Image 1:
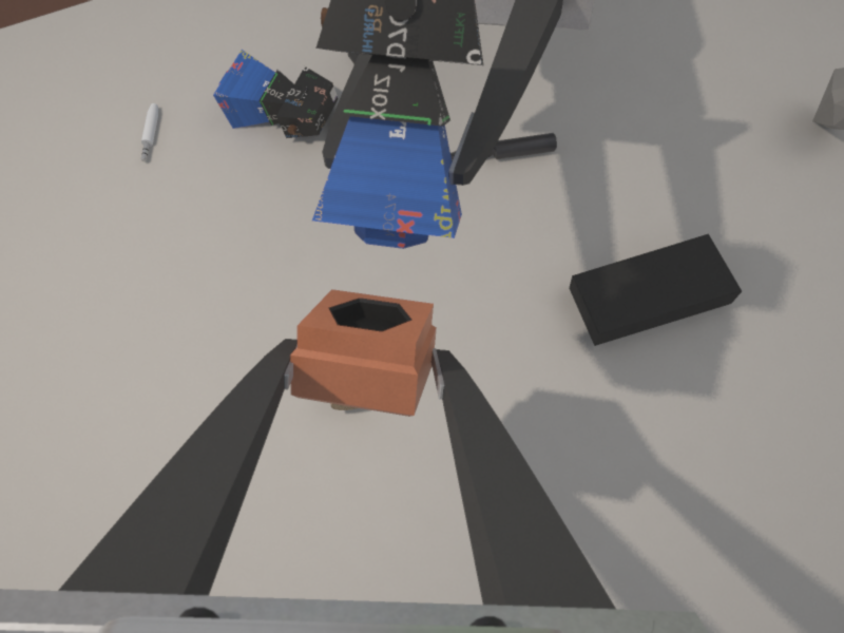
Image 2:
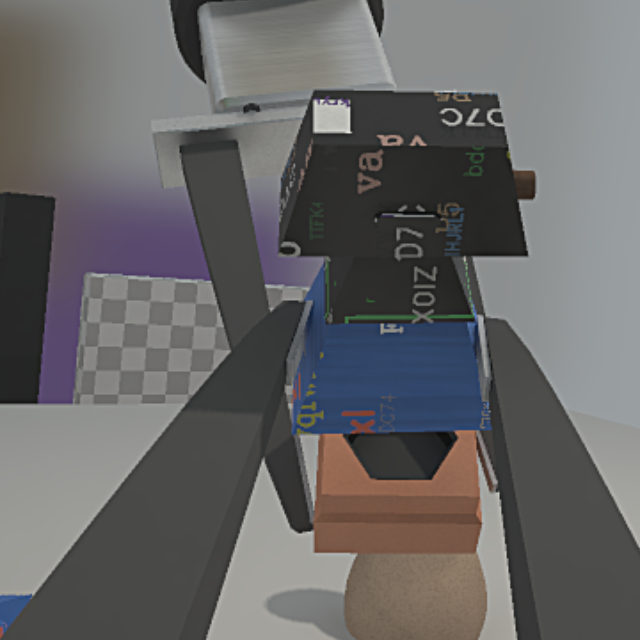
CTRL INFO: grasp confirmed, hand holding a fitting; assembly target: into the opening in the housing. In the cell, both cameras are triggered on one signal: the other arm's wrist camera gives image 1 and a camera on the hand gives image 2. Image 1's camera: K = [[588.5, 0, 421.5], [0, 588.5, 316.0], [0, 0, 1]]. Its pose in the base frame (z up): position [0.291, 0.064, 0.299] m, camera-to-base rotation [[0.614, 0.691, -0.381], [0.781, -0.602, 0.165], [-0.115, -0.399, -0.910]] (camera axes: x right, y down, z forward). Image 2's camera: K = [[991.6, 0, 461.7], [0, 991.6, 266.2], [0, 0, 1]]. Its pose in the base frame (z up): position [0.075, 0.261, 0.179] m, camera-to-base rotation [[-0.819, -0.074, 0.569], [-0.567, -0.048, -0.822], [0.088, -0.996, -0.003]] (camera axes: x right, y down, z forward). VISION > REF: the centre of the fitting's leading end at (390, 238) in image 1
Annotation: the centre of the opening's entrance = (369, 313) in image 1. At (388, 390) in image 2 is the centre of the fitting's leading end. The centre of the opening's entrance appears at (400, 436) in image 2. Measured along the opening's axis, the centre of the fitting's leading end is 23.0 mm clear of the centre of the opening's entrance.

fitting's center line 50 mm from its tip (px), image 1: (403, 53)
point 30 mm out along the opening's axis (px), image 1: (374, 216)
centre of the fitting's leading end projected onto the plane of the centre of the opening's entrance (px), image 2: (383, 453)
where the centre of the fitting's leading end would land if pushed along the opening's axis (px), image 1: (386, 310)
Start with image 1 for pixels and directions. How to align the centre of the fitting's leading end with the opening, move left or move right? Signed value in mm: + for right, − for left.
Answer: -5
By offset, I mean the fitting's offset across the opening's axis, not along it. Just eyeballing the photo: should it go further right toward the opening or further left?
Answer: It should go further left.
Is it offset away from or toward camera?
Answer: Away
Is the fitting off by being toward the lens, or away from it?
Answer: Away from the lens, 4 mm.
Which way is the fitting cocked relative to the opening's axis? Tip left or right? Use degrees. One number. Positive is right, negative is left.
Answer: -1
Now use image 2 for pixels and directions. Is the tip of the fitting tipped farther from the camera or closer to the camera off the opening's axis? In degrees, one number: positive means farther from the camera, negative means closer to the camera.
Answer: 1
